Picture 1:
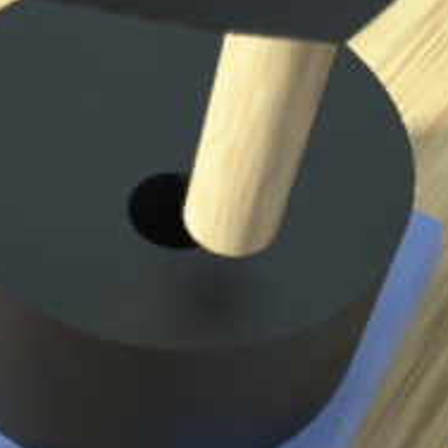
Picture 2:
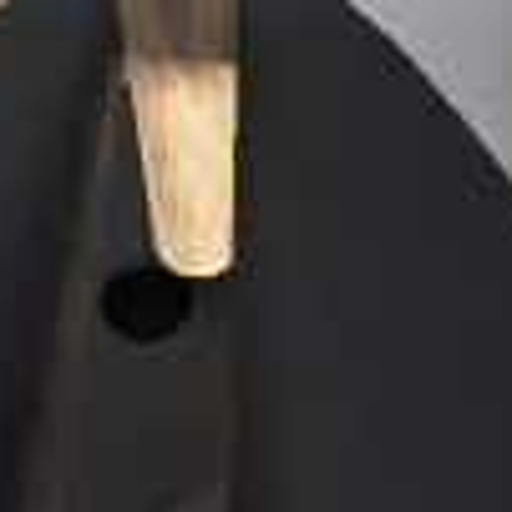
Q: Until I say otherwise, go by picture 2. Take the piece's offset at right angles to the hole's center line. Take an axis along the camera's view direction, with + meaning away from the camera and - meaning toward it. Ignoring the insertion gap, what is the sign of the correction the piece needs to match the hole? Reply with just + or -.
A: -
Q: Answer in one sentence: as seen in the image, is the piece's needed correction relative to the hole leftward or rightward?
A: Its needed correction is leftward.
